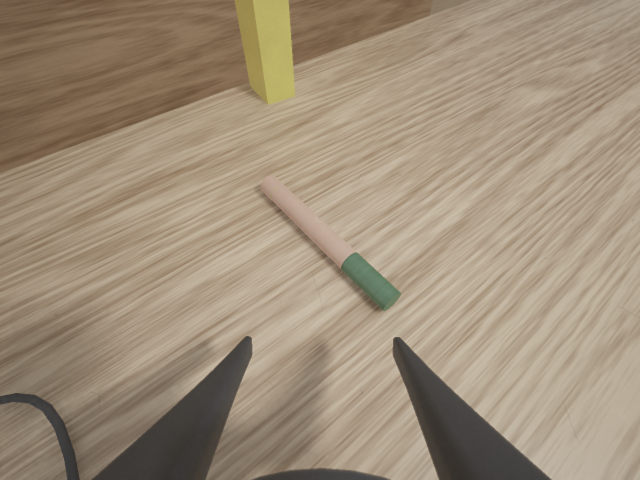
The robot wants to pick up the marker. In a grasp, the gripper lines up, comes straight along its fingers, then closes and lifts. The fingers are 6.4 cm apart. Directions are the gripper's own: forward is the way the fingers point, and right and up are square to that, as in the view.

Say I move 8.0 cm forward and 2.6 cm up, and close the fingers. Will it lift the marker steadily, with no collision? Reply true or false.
false

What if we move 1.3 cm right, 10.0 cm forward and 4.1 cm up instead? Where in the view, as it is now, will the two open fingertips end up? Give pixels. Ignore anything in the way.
[296, 219] and [384, 219]

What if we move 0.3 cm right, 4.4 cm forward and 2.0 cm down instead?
[274, 335] and [380, 335]

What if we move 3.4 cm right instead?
[327, 345] and [468, 346]

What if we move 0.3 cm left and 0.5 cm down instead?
[245, 355] and [384, 355]

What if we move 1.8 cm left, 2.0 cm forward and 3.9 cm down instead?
[229, 388] and [347, 389]

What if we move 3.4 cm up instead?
[248, 274] and [396, 274]

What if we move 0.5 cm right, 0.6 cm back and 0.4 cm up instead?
[260, 345] and [408, 345]

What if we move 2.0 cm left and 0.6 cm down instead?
[210, 357] and [349, 357]
